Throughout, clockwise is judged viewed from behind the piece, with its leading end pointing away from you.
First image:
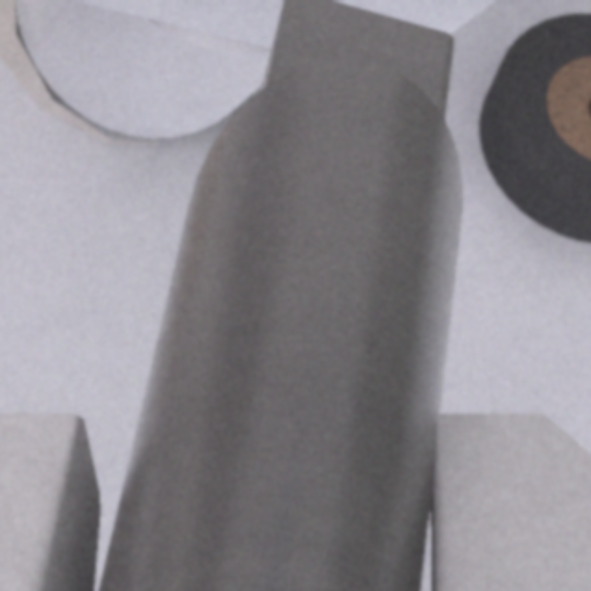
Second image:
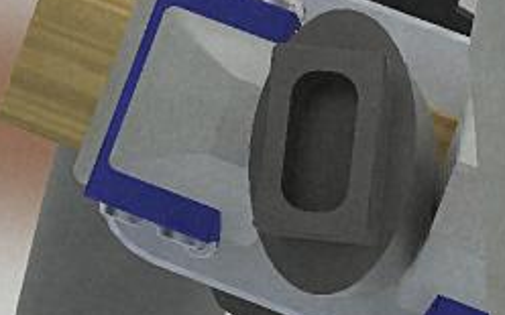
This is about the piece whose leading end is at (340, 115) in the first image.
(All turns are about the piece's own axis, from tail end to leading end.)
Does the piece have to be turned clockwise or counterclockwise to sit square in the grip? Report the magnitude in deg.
Counterclockwise, 14.6°

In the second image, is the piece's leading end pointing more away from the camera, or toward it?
Toward

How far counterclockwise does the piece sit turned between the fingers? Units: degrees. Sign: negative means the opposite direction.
-14.6
